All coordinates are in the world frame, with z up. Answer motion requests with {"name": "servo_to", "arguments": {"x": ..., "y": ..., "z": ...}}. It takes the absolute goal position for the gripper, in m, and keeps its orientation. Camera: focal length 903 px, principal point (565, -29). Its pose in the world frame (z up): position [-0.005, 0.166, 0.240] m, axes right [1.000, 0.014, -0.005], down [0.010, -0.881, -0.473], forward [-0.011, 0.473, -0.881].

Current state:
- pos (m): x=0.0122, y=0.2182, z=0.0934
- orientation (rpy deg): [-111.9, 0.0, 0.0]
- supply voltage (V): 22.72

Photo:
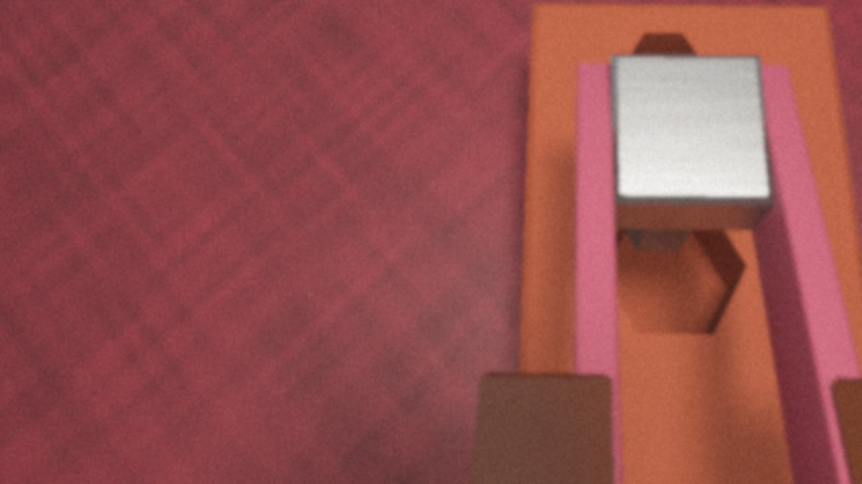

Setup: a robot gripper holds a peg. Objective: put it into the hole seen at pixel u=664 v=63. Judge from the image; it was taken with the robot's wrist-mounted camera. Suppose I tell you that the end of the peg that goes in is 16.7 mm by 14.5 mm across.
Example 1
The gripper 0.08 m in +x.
{"name": "servo_to", "arguments": {"x": 0.0922, "y": 0.2182, "z": 0.0934}}
